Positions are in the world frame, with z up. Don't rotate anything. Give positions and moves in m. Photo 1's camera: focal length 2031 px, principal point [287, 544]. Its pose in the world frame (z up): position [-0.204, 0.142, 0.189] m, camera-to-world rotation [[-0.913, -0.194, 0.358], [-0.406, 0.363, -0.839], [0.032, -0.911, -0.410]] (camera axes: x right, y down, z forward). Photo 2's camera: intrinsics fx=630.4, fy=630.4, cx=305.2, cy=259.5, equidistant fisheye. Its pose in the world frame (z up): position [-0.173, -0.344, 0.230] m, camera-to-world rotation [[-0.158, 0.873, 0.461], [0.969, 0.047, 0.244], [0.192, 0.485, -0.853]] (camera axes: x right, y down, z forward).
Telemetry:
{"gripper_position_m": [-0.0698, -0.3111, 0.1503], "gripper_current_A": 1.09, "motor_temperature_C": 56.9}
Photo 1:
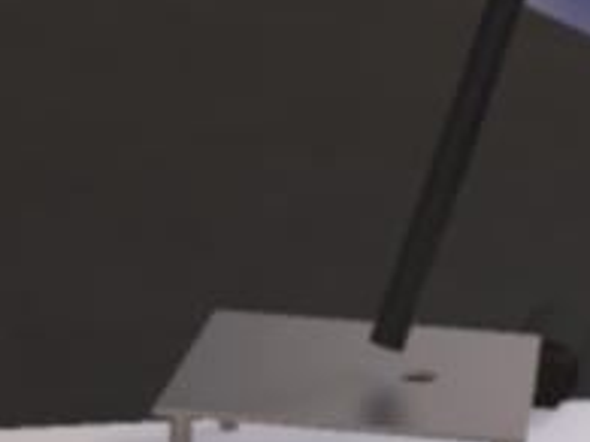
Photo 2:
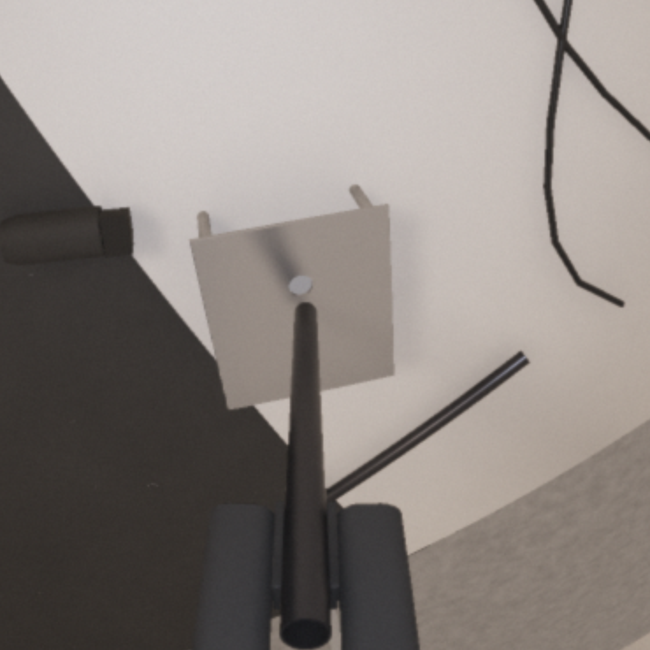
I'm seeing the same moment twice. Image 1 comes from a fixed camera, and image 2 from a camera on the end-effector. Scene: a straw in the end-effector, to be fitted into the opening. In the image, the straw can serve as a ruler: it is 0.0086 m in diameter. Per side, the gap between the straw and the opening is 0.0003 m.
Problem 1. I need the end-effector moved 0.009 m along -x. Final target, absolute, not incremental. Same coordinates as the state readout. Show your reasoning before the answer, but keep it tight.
Now at [-0.0698, -0.3111, 0.1503]
Move by [-0.0090, 0.0000, 0.0000]
x: -0.0698 - 0.0090 = -0.0788
y: -0.3111 + 0.0000 = -0.3111
z: 0.1503 + 0.0000 = 0.1503
Answer: [-0.0788, -0.3111, 0.1503]

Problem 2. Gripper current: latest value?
1.09 A
